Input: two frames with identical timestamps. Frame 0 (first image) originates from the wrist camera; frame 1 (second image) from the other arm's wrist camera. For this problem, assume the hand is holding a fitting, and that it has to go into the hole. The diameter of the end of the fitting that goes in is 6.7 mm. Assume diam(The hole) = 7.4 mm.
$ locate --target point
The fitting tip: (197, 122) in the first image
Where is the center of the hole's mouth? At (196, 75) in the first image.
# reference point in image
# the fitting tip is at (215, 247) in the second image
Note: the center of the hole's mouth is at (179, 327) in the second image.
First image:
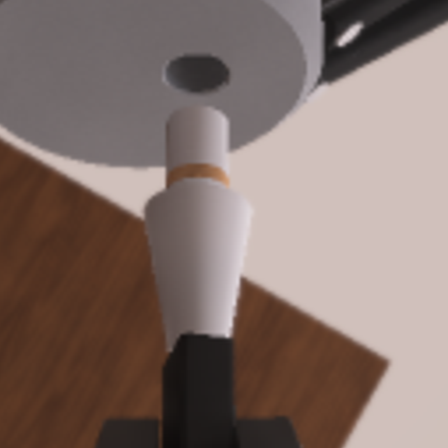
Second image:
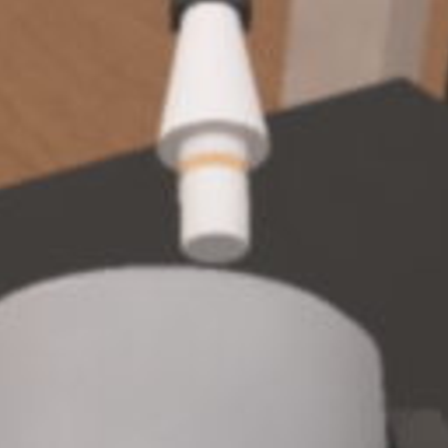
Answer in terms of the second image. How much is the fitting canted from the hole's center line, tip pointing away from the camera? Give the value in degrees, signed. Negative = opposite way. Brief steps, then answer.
Tip at (215, 247)
20 mm back along its center line: (211, 79)
If it were straight, that would be at (212, 79)
The difference has a component of 0.5 px away from the camera
At about 5.26 px/mm, that's 0.5 / 5.26 = 0.1 mm
Its back end leans asin(0.1 / 20) = 0° that way
So: 0
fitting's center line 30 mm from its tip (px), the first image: (198, 373)
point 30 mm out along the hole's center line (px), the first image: (198, 310)
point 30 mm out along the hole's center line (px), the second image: (177, 66)
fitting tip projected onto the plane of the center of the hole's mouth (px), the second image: (217, 331)
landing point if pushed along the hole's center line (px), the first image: (196, 55)
